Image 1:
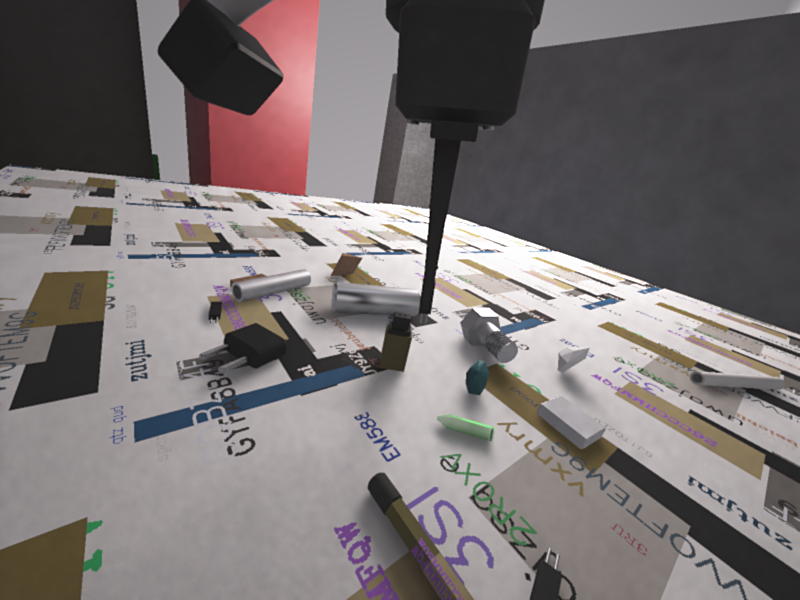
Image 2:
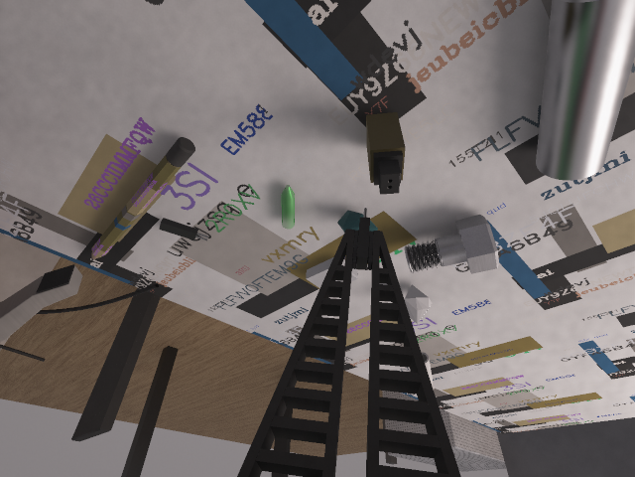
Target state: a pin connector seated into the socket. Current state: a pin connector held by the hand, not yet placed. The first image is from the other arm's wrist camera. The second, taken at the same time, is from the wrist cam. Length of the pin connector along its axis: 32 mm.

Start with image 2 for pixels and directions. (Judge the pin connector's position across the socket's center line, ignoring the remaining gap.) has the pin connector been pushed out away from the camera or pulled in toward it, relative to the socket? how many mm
pushed out away from the camera, 12.6 mm
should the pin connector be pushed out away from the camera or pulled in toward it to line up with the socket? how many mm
pulled in toward the camera, 12.6 mm
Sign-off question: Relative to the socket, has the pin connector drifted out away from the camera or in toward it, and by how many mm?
Out away from the camera, 12.6 mm
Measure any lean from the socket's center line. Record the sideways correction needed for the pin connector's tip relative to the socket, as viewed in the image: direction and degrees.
Left, 5°
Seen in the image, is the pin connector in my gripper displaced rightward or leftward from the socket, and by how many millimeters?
Leftward, 12.3 mm
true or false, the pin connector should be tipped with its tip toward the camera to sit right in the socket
true
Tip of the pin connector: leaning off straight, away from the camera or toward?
Away
